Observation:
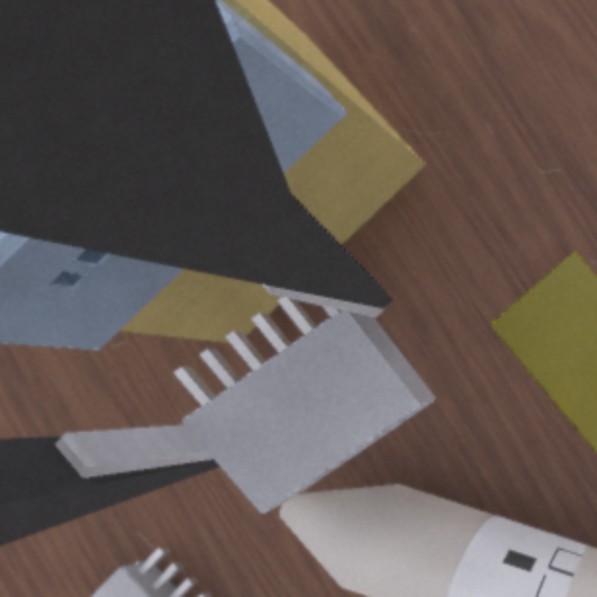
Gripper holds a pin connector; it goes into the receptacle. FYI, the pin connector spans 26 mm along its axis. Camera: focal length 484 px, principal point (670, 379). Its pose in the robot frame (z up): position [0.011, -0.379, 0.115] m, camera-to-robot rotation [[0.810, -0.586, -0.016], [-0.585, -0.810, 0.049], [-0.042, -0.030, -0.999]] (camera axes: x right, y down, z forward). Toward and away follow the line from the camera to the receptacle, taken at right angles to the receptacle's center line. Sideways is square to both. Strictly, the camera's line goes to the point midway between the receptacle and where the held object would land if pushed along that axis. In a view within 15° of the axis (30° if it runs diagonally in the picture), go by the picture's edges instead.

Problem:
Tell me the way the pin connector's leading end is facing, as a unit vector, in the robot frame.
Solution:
[0.03, 0.98, 0.19]
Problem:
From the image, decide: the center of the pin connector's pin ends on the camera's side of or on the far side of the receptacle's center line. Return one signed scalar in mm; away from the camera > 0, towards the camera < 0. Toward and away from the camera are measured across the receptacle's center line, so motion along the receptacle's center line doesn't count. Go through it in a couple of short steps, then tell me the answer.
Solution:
Leading end at (246, 324), receptacle at (128, 223)
Gap along the axis ≈ 20.8 mm
Pushed straight in, it lands at (164, 232)
Its miss has a component of 21.2 px away from the camera
Scale that way ≈ 5.54 px/mm
Offset = 21.2 / 5.54 = 3.8 mm
So: 3.8
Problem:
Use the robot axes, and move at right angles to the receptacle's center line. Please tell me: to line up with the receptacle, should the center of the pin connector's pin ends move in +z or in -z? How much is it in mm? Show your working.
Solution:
Move right ≈ -2.8 mm, along [0.84, 0.11, -0.53]
Move away from the camera ≈ -3.8 mm, along [-0.52, -0.07, -0.85]
z: -2.8 × -0.53 + -3.8 × -0.85 = 4.7 mm
So: 4.7 mm +z
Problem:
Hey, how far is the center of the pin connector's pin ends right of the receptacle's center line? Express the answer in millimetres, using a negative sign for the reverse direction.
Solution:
2.8
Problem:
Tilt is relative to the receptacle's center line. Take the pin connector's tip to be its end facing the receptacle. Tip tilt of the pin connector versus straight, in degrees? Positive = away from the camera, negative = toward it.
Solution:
-14°
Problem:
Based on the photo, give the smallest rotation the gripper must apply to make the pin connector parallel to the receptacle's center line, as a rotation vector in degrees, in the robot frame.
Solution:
[-11, -1, 9]
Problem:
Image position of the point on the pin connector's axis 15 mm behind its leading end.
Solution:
(308, 401)
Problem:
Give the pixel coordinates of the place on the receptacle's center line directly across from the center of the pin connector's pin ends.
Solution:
(215, 322)
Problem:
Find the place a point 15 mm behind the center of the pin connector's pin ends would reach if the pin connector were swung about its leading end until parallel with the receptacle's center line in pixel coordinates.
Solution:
(306, 393)
